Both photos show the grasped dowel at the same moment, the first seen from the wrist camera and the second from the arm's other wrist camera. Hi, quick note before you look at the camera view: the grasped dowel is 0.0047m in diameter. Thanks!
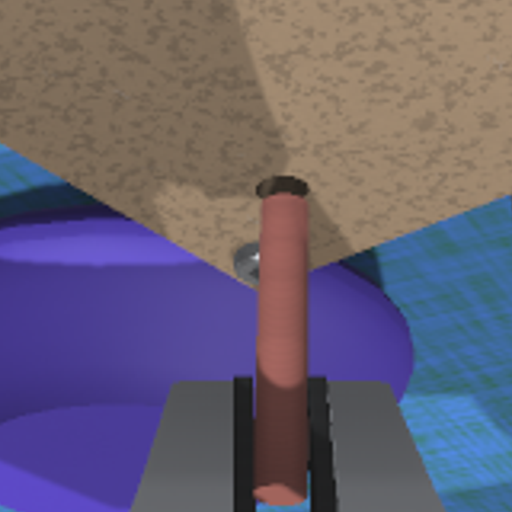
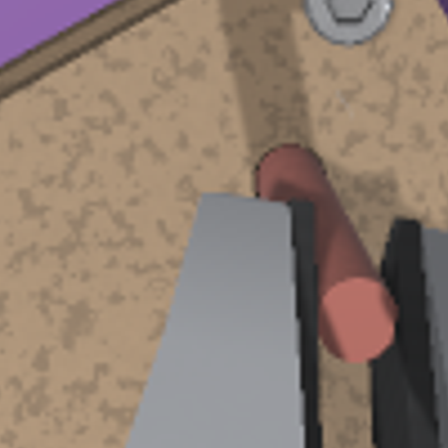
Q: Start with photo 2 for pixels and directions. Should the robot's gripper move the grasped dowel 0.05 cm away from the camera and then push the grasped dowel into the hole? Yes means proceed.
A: No. Tilt the grasped dowel's rear end 2 degrees left, pivoting on its tip. Then make that move, and push it straight in.
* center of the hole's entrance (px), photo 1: [282, 189]
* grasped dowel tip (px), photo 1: [285, 206]
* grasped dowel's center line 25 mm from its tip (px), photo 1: [280, 470]
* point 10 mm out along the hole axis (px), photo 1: [285, 286]
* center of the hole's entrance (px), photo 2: [290, 181]
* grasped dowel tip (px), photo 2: [290, 180]
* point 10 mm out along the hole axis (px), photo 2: [305, 225]
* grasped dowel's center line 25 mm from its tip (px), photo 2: [350, 307]
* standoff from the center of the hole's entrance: 0.15 cm
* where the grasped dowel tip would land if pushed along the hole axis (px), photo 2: [288, 173]
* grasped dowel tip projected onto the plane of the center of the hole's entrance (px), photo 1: [284, 192]
